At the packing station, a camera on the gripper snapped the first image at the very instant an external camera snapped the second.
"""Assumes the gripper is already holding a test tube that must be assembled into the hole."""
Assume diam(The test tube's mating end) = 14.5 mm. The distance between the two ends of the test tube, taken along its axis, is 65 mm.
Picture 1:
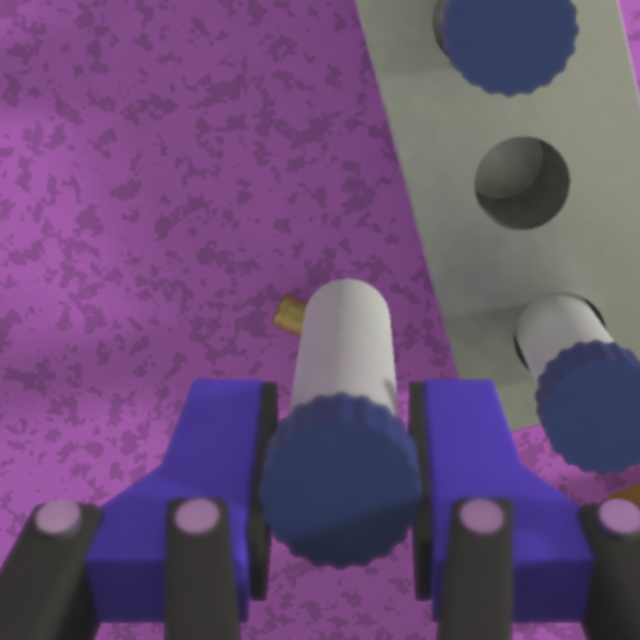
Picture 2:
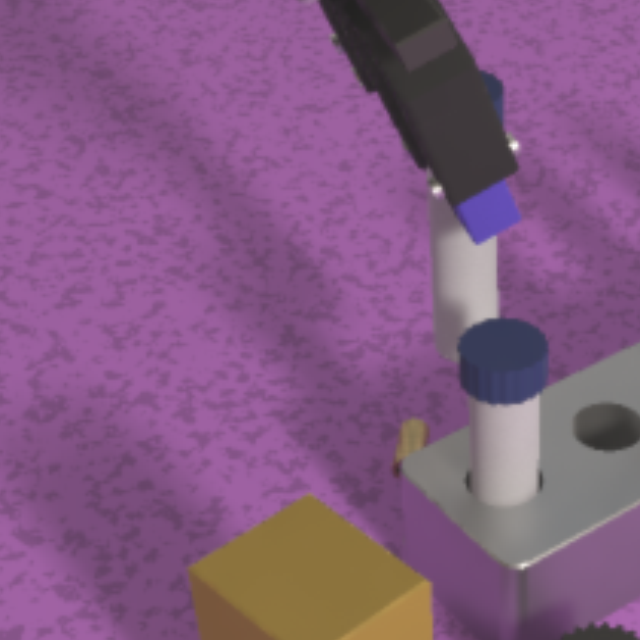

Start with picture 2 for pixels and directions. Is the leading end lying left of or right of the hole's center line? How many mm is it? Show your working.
Leading end at [466, 345], hole at [607, 426]
Gap along the axis ≈ 7.3 mm
Pushed straight in, it lands at [466, 370]
Its miss has a component of 141.7 px left
Scale that way ≈ 4.43 px/mm
Offset = 141.7 / 4.43 = 32.0 mm
So: left, 32.0 mm
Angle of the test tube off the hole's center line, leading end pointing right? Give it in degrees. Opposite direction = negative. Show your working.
Leading end at [466, 345]
20 mm back along its center line: [464, 272]
If it were straight, that would be at [464, 272]
The difference has a component of 0.0 px left
At about 4.58 px/mm, that's 0.0 / 4.58 = 0.0 mm
Its tail end leans asin(0.0 / 20) = 0° that way
So: 0
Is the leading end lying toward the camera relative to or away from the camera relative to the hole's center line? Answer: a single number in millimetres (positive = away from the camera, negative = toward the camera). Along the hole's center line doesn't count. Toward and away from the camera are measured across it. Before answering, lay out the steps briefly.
Picture 2: leading end at [466, 345], hole at [607, 426]
Picture 1: leading end at [347, 318], hole at [522, 183]
Let g be the gap along the axis, d the offset away from picture 2's camera, and s the offset to the right in picture 2
s ≈ -32.0 mm
In picture 2 it looks 16.8 mm out along the axis: 0.76 g + 0.64 d + 0.04 s = 16.8
In picture 1 it looks -0.6 mm out along the axis: 0.23 g - 0.86 d - 0.45 s = -0.6
Solving: g = 7.4 mm, d = 19.4 mm
So: 19.4
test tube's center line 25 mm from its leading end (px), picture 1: [345, 369]
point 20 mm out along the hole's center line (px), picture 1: [541, 207]
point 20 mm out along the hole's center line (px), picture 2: [611, 355]
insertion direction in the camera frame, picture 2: [-0.05, 0.77, 0.64]
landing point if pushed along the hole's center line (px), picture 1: [347, 305]
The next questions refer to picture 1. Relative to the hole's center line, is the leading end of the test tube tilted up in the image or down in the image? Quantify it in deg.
0°
